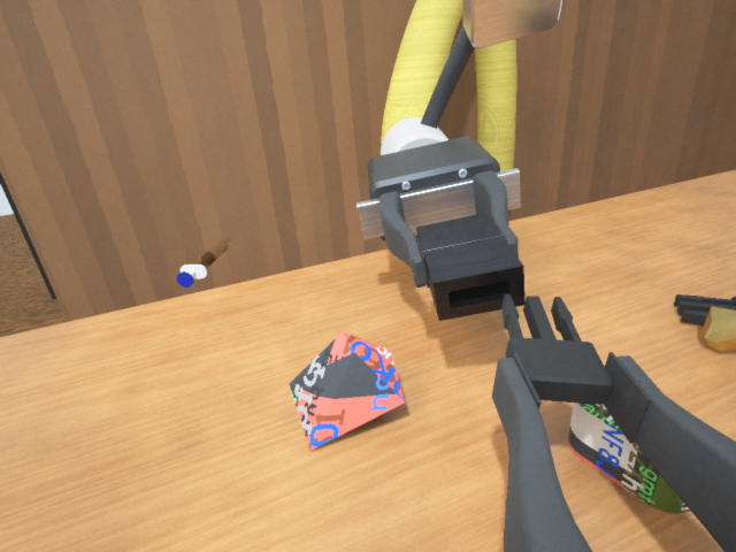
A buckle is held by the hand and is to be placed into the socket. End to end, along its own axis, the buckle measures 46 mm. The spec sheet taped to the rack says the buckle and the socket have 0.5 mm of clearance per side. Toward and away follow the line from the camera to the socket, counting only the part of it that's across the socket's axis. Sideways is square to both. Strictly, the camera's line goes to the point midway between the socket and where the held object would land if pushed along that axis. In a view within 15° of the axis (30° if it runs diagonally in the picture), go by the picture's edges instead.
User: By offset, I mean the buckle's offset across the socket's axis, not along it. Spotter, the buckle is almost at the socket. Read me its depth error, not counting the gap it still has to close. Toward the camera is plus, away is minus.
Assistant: -11 mm
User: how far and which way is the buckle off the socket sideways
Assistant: 16 mm right
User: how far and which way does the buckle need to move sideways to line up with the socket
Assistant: 16 mm left
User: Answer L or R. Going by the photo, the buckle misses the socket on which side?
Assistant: R
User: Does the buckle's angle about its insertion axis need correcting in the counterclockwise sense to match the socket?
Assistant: Yes.
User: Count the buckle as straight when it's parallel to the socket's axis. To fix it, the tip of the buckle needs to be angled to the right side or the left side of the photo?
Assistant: It needs to be angled to the left side.
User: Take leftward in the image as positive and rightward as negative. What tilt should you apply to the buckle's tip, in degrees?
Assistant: 7°
